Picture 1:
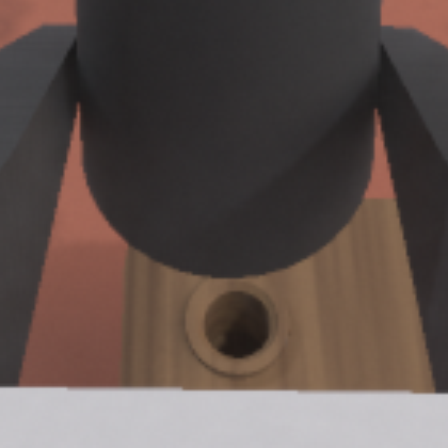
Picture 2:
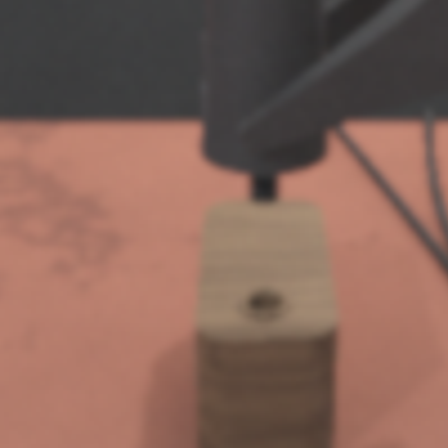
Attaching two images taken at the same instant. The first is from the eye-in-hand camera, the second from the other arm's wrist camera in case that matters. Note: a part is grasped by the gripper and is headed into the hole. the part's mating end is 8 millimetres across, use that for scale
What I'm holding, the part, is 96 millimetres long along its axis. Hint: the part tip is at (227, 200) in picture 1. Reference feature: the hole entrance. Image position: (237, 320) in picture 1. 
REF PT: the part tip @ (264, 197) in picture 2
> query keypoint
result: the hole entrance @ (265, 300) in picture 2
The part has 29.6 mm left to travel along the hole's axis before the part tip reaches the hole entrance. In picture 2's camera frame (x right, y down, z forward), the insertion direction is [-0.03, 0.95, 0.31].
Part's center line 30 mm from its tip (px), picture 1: (227, 39)
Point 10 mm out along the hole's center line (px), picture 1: (237, 283)
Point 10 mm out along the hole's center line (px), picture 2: (265, 265)
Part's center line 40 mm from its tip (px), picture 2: (265, 41)
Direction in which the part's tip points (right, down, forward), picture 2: [-0.03, 0.95, 0.31]
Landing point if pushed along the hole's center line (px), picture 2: (264, 303)
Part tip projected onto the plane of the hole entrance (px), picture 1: (226, 319)
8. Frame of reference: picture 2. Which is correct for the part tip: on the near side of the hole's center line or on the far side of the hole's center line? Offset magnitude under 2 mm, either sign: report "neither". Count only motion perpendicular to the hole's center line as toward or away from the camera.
neither
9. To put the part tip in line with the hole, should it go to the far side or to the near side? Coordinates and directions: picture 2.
Far side
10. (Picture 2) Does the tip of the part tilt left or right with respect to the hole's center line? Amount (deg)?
0.0°
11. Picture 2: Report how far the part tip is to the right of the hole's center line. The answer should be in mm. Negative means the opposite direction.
-0.1
